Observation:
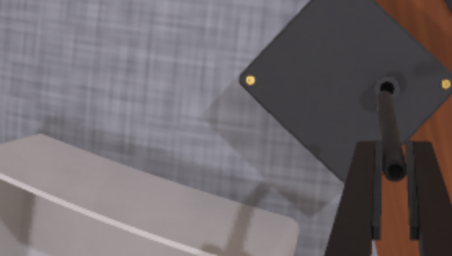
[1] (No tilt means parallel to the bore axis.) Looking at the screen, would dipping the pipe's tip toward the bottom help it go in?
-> Yes
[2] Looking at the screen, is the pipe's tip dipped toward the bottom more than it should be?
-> No
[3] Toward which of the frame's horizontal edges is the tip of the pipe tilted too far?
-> Toward the top edge
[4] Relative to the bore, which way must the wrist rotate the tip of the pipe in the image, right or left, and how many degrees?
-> Right, 2 degrees
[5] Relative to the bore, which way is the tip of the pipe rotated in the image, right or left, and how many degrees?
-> Left, 2 degrees
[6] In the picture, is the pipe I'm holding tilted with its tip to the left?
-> Yes
